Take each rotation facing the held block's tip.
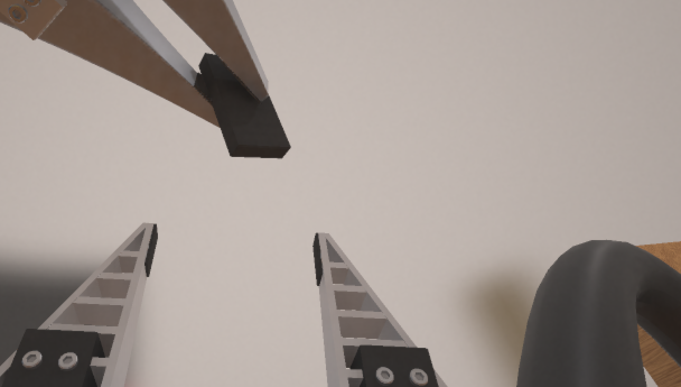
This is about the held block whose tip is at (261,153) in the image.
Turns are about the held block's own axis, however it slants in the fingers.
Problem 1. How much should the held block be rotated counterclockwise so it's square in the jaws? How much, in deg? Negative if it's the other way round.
-25
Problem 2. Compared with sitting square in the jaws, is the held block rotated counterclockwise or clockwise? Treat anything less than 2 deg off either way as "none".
counterclockwise
